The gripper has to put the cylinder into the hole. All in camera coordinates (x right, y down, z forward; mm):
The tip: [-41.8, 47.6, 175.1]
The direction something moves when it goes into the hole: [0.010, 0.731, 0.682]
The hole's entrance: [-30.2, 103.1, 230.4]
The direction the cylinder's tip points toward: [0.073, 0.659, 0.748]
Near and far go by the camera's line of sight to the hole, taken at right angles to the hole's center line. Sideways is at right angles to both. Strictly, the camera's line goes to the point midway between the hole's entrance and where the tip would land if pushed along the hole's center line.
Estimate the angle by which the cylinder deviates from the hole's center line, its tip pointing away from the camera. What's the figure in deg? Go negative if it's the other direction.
4
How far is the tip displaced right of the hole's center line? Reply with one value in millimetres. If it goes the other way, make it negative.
-11
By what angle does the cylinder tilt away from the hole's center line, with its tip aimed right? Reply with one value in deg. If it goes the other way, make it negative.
5
